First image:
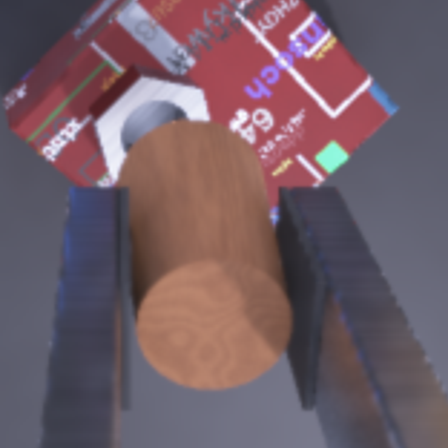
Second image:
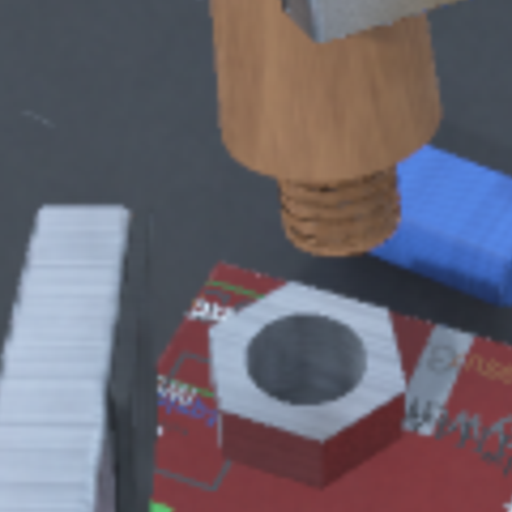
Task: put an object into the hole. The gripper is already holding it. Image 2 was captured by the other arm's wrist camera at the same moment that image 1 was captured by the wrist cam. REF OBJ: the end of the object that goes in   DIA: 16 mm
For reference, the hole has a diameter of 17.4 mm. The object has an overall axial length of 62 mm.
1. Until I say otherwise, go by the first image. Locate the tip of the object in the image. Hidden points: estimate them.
(183, 152)

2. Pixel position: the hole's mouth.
(156, 135)

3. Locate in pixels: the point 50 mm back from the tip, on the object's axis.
(206, 282)

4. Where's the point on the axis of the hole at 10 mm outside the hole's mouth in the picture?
(166, 150)

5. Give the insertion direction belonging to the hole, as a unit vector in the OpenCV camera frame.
[-0.18, -0.35, 0.92]

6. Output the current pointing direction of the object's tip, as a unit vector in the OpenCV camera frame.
[0.00, -0.39, 0.92]

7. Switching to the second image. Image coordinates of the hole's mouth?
(306, 358)

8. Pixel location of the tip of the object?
(342, 223)

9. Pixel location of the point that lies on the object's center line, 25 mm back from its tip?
(324, 60)

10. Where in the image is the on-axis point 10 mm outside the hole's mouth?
(306, 311)

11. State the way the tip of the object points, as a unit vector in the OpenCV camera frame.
[0.12, 0.84, 0.53]

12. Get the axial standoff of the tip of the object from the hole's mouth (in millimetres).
25 mm

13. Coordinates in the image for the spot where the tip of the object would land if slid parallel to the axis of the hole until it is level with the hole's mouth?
(338, 347)

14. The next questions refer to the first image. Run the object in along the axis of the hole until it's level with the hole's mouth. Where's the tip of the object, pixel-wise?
(156, 114)

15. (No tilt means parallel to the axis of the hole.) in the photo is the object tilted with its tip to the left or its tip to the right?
right

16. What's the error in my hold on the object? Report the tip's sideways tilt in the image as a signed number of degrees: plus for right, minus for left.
10.6°

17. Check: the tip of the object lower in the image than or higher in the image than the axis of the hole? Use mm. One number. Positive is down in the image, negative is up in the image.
-5

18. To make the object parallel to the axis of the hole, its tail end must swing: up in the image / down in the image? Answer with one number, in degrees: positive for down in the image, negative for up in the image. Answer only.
-2.1

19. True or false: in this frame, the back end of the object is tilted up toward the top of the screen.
False

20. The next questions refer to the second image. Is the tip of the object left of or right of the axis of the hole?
right

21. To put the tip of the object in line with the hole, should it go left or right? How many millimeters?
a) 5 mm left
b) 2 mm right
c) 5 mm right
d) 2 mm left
a
